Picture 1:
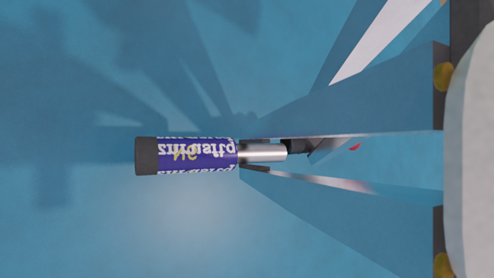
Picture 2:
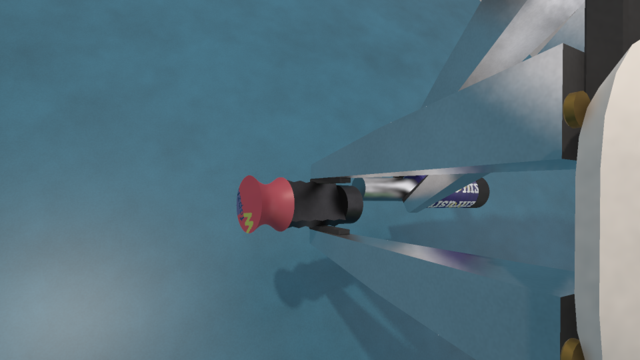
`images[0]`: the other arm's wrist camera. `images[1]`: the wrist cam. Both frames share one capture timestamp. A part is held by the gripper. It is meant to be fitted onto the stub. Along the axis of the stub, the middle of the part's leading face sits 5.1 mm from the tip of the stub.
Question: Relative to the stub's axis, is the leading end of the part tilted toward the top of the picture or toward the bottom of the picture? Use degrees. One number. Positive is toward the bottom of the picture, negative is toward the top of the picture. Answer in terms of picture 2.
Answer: 0

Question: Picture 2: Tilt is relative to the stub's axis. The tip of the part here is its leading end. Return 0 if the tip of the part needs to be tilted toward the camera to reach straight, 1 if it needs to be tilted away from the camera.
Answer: 0

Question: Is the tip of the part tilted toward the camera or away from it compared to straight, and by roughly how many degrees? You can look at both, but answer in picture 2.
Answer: Away from the camera, 9°

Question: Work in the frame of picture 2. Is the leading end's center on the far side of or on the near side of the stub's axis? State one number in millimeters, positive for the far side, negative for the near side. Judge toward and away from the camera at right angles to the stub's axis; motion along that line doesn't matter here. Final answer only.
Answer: -1.2

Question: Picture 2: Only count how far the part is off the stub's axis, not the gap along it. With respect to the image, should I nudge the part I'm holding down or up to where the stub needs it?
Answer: up

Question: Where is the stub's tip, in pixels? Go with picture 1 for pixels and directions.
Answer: (281, 152)

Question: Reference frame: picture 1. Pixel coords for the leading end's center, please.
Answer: (285, 141)

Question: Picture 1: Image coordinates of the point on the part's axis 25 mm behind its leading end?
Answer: (318, 138)

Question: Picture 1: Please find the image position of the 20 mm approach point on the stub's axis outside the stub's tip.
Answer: (307, 152)

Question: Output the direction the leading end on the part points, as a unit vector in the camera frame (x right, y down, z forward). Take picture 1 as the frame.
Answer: [-0.94, 0.09, -0.32]

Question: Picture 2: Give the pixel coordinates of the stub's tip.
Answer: (358, 188)

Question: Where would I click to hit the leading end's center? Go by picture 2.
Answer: (350, 204)

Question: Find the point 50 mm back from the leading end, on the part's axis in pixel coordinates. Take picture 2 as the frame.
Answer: (251, 204)

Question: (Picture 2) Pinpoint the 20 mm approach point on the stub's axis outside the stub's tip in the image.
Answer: (321, 187)

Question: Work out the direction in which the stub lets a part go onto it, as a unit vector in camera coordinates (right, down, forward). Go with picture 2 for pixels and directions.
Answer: [0.87, 0.02, 0.48]

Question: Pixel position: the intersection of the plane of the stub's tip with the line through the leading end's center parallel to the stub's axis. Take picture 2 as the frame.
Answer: (359, 204)

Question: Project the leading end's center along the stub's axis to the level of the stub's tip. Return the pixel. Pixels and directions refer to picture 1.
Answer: (278, 141)

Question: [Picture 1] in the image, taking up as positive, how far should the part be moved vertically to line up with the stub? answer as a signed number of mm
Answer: -7.1 mm

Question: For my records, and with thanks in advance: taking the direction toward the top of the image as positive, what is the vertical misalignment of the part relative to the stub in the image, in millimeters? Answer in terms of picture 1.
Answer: +7.1 mm
